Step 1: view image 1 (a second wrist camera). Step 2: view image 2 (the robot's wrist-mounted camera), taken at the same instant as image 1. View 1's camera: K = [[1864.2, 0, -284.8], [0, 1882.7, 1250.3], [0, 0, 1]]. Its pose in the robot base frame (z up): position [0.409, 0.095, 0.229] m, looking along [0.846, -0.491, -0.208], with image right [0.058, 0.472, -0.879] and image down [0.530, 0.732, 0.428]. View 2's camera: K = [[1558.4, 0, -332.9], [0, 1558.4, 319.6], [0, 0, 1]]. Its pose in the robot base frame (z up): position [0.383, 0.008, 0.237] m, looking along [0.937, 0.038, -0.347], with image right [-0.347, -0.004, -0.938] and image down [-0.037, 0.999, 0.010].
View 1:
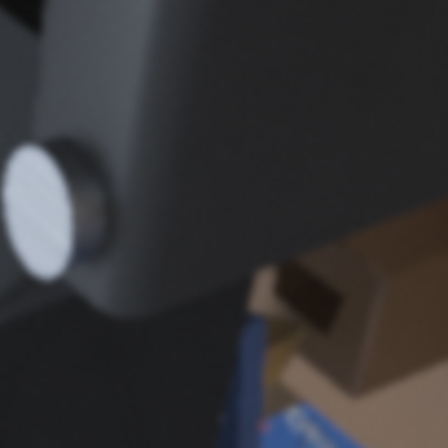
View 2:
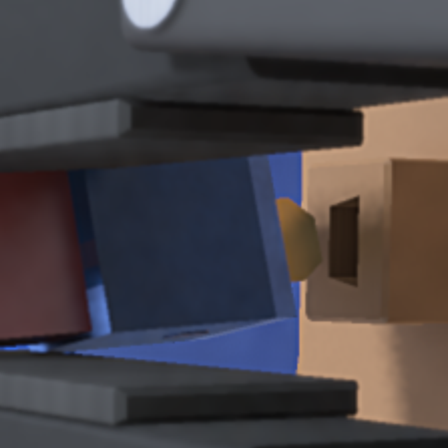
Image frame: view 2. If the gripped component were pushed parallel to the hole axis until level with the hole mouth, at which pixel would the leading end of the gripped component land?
(322, 241)
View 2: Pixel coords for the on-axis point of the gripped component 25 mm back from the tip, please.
(53, 258)
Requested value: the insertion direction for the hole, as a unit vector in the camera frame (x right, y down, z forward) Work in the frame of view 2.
[0.94, -0.01, 0.35]
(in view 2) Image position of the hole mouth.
(343, 241)
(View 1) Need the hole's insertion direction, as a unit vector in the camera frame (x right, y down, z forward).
[0.88, -0.43, 0.21]
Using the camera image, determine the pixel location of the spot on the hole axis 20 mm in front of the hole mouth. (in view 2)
(139, 239)
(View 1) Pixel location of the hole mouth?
(304, 293)
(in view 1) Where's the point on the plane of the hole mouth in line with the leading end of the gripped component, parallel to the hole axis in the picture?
(297, 326)
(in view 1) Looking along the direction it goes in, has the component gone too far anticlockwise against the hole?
Yes
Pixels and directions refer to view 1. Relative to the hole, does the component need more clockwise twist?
Yes.
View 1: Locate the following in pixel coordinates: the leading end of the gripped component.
(284, 331)
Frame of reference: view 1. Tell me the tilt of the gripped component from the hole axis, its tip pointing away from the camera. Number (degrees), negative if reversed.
2.4
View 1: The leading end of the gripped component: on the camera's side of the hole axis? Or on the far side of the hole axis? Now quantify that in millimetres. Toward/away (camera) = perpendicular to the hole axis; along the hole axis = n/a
Far side, 2 mm
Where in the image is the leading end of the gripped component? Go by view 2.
(312, 241)
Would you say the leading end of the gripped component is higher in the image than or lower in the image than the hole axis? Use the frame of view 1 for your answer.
Lower
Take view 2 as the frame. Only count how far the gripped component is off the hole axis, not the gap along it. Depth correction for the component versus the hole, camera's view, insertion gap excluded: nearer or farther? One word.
nearer
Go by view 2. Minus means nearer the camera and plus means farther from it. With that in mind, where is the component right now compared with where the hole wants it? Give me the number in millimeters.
+2 mm
